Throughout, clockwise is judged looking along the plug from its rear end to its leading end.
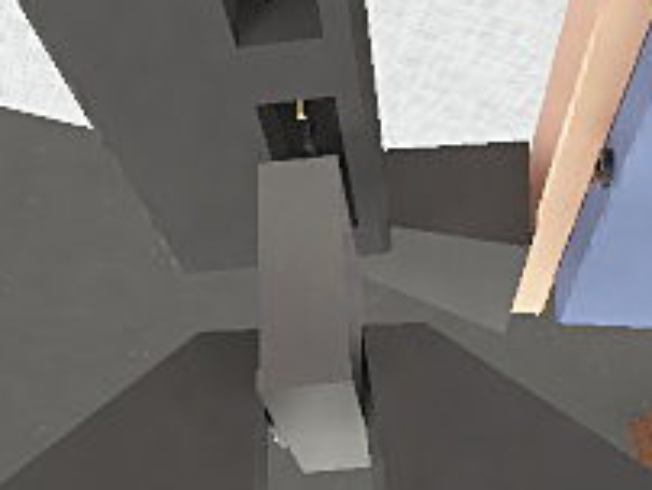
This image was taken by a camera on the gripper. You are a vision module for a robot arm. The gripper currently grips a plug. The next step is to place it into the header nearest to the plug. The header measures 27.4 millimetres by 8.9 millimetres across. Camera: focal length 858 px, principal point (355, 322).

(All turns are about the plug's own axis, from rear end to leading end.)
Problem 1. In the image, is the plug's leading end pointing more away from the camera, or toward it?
Away

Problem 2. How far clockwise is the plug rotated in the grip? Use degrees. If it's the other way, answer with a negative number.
-7.3

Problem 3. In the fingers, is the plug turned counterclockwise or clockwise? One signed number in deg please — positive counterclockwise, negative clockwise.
7.3
